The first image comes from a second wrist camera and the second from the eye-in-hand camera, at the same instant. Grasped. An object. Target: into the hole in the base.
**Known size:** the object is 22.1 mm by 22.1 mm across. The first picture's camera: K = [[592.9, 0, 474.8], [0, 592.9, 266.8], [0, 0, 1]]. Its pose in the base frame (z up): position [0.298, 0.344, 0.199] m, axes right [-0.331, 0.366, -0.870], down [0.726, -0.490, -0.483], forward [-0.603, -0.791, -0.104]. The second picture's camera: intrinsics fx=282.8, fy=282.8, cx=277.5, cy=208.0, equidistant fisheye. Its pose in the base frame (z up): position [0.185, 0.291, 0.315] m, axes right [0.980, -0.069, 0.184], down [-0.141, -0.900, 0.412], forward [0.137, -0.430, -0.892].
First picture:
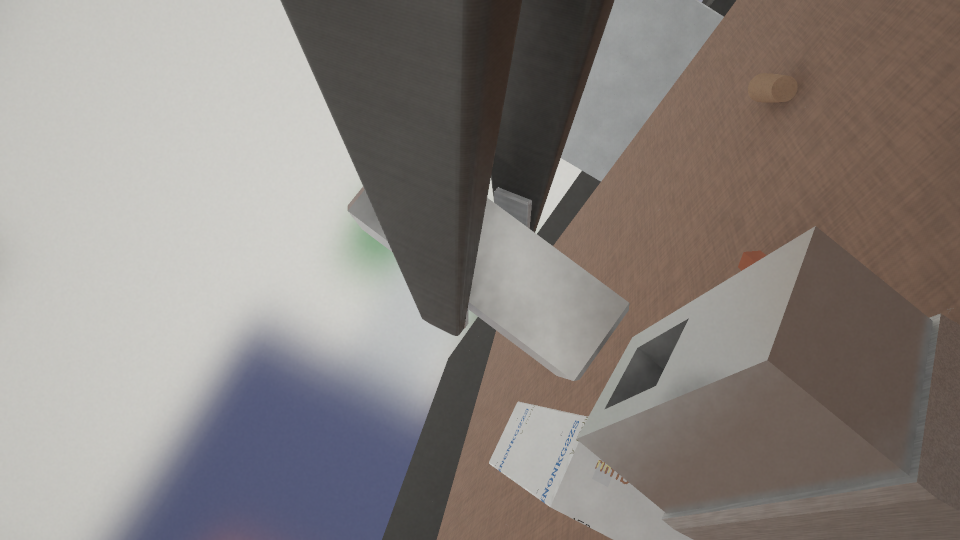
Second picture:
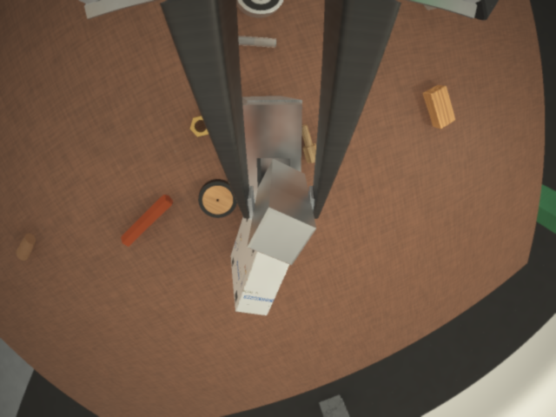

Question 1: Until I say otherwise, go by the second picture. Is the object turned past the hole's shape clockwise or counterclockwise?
clockwise
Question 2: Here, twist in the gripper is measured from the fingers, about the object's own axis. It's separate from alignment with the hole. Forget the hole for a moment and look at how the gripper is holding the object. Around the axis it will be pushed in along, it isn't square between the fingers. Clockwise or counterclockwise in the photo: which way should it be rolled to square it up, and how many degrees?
counterclockwise, 27 degrees
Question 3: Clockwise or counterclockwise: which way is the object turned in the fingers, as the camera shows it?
clockwise
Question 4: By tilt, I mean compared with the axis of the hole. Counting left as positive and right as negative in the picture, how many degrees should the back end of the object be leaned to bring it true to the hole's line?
2°
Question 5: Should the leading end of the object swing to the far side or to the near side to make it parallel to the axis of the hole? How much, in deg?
Far side, 3°
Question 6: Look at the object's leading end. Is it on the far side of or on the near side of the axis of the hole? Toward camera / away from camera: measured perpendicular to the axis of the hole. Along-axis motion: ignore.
Near side
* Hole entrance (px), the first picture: (645, 364)
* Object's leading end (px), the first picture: (594, 344)
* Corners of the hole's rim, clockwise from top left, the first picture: (637, 347), (689, 318), (656, 385), (604, 409)
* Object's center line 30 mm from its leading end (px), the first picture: (496, 271)
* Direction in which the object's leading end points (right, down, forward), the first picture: [0.80, 0.60, -0.04]
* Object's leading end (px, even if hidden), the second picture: (281, 180)
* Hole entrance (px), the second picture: (273, 174)
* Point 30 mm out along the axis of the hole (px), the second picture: (271, 190)
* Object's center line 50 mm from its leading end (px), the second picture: (281, 219)
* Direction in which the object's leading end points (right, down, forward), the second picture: [0.01, -0.46, 0.89]
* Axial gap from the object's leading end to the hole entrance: 13.9 mm
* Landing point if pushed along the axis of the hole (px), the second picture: (281, 173)
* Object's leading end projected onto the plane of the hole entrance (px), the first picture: (638, 380)
